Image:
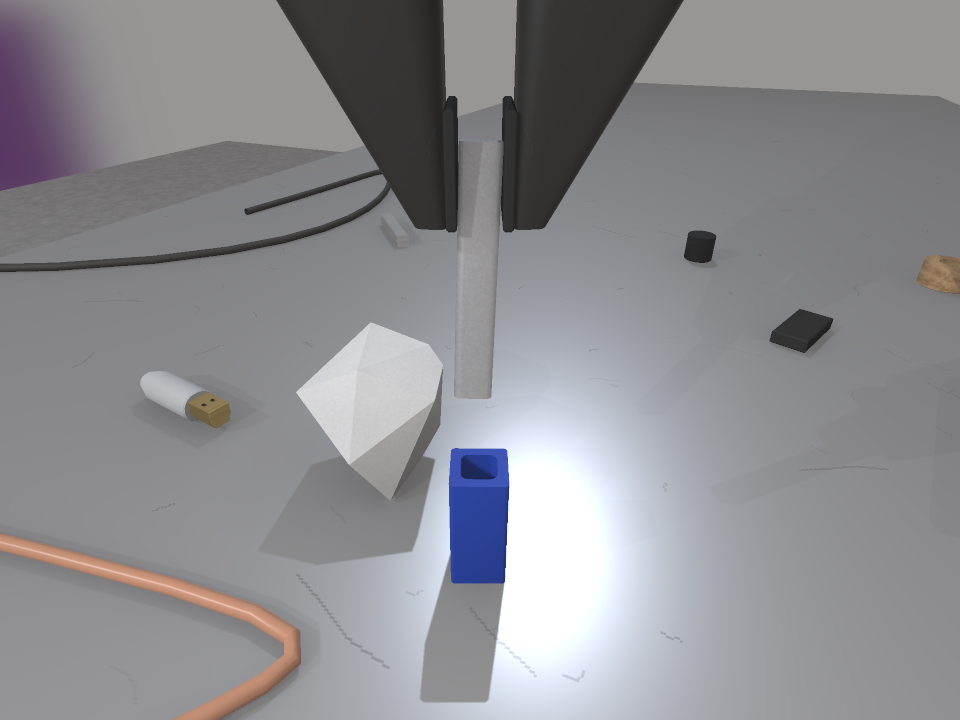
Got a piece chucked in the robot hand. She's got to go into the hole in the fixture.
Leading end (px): [472, 390]
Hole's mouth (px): [479, 466]
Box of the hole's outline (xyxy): [460, 454, 498, 479]
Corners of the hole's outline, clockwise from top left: [461, 454], [497, 455], [498, 479], [460, 479]
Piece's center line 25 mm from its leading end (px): [476, 277]
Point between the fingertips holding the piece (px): [480, 218]
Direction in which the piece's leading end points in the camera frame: [-0.04, 0.92, 0.40]
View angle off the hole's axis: 50°
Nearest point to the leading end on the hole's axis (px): [480, 382]
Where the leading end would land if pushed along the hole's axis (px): [472, 475]

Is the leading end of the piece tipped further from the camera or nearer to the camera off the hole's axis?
Nearer

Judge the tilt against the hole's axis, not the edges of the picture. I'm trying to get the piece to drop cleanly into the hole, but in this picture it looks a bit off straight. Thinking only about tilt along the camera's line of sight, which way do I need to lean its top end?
Toward the camera

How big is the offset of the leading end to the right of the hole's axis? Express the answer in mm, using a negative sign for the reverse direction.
-1.6

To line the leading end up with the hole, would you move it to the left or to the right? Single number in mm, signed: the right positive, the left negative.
1.6

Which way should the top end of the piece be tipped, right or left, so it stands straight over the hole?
It should be tipped left.

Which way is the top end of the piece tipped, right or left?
It's tipped right.

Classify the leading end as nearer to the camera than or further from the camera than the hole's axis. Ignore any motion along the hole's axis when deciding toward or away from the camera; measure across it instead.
Nearer
